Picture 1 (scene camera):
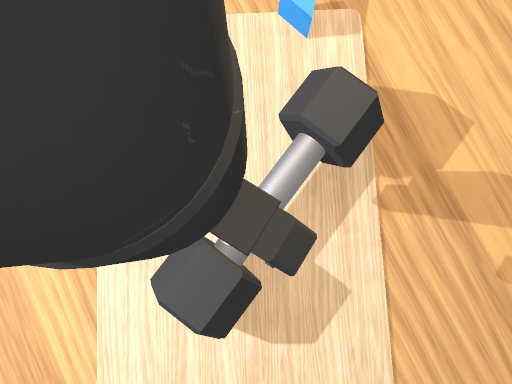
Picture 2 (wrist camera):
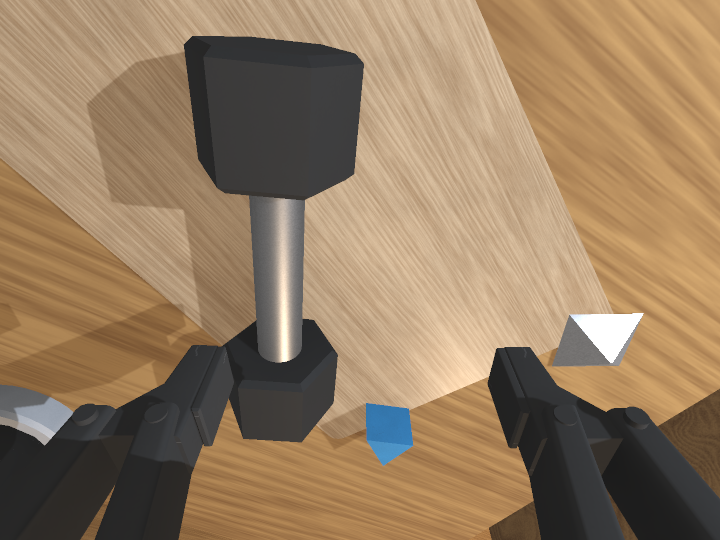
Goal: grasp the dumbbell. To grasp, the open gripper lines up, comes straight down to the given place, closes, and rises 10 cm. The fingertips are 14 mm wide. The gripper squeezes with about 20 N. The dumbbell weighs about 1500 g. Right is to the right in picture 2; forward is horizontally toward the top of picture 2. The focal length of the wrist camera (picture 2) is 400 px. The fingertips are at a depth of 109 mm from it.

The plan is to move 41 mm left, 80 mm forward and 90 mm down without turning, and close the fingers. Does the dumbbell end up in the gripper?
No.
